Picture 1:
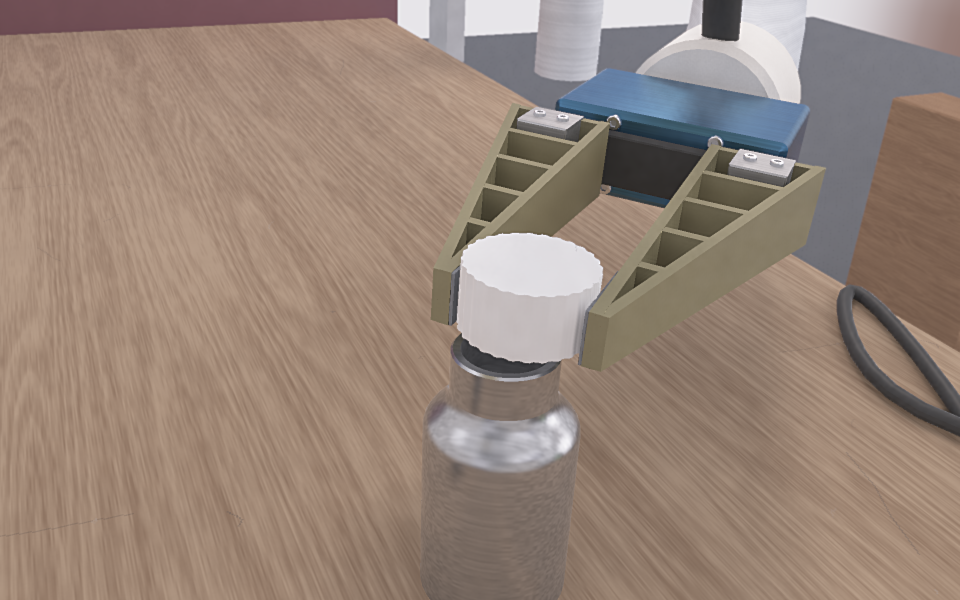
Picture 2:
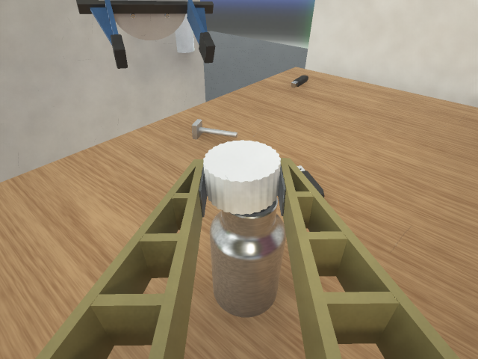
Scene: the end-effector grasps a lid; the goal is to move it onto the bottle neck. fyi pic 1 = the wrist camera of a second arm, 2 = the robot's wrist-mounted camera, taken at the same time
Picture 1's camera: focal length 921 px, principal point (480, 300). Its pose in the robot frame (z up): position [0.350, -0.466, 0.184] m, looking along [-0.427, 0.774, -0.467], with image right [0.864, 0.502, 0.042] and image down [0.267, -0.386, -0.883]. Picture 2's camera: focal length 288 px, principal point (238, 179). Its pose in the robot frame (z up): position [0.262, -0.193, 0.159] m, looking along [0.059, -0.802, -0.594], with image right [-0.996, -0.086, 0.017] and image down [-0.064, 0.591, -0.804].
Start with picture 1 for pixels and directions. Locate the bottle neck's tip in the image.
(506, 348)

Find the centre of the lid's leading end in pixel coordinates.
(525, 326)

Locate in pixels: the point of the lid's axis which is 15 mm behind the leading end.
(531, 269)

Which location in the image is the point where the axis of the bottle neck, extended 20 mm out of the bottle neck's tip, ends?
(511, 273)

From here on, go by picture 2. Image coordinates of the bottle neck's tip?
(249, 197)

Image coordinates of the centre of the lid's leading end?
(242, 190)

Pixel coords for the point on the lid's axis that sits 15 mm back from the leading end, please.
(241, 162)

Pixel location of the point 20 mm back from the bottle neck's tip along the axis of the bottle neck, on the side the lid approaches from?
(251, 162)

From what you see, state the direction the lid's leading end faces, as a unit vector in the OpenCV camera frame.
[0.02, 0.80, 0.59]

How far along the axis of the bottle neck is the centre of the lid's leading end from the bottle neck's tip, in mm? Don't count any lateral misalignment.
6.3 mm

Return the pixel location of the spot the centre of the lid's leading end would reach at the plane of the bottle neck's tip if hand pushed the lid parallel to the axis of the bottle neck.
(242, 200)

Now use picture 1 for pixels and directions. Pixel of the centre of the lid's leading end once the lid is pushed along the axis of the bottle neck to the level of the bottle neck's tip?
(523, 349)

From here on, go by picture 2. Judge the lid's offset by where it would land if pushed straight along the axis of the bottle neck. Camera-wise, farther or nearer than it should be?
Nearer

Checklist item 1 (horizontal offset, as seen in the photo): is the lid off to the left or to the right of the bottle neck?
Left

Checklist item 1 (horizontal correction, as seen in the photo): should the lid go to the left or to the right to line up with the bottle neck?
Right

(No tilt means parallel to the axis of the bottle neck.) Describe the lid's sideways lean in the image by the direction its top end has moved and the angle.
Left, 2.0°

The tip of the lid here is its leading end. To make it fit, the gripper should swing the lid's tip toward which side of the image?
Left

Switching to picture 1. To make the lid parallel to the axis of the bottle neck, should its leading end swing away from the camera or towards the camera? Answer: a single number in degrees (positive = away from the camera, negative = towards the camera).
-0.8
